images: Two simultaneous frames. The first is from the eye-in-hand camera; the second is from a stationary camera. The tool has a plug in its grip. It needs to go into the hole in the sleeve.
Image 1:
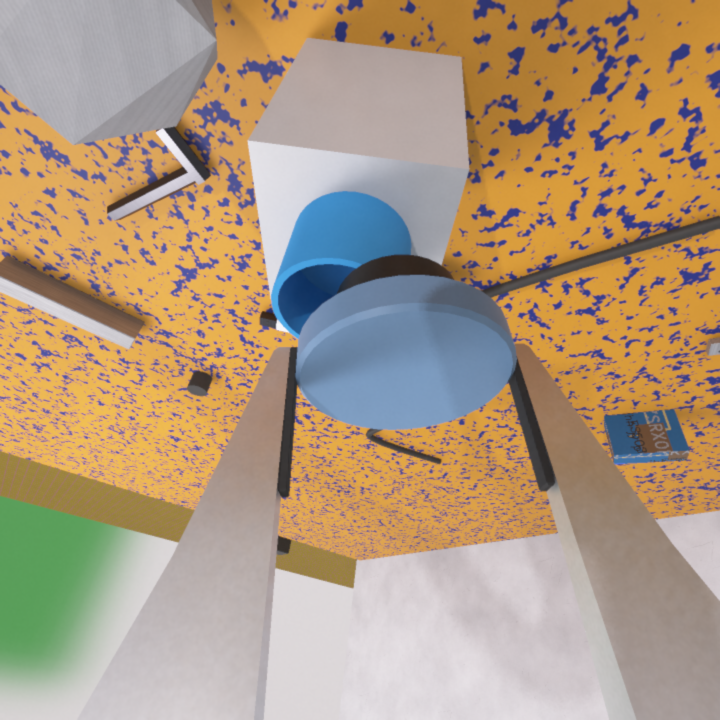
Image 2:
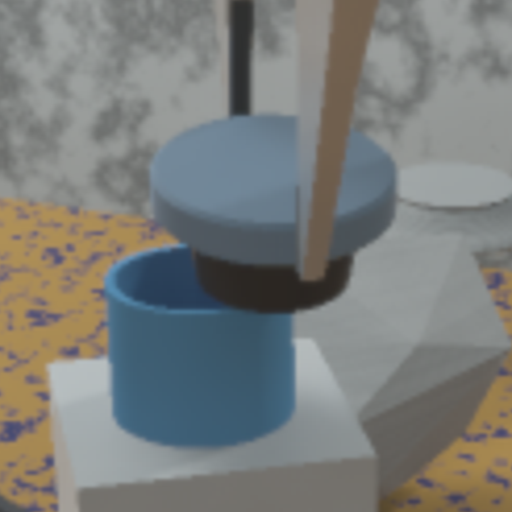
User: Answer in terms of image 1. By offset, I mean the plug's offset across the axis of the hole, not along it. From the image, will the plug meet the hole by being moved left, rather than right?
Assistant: Yes

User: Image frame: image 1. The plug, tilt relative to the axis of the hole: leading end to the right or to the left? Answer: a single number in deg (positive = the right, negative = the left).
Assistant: -8

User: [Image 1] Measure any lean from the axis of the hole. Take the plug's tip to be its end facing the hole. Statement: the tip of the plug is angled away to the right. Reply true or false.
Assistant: false
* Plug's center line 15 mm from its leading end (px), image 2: [274, 206]
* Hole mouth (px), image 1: [338, 312]
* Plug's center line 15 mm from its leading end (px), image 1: [401, 350]
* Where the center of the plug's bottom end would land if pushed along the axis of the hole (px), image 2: [273, 299]
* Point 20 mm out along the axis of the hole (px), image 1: [326, 369]
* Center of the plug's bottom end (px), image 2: [273, 274]
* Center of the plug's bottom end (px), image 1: [396, 302]
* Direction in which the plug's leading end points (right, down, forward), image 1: [-0.03, -0.81, 0.59]
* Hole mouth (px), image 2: [199, 276]

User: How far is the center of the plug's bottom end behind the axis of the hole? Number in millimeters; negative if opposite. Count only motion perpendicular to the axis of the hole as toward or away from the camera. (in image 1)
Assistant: -12.7
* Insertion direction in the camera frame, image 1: [0.12, -0.79, 0.60]
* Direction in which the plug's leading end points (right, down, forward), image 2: [-0.05, 0.82, 0.57]
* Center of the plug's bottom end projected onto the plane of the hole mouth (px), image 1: [397, 287]

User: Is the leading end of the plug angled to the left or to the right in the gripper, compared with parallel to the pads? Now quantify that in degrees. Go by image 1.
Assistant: 0°
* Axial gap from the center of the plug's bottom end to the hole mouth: 5.4 mm

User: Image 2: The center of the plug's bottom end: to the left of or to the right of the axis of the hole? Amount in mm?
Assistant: 14.6 mm right

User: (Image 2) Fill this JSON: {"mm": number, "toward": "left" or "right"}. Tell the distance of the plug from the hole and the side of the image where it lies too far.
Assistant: {"mm": 14.6, "toward": "right"}
